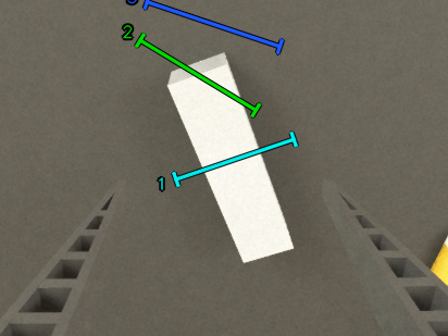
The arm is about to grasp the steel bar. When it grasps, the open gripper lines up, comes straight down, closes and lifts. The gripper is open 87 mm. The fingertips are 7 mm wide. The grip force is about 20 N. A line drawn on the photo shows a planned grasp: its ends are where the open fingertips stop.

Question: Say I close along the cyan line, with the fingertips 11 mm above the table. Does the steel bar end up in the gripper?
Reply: Yes.
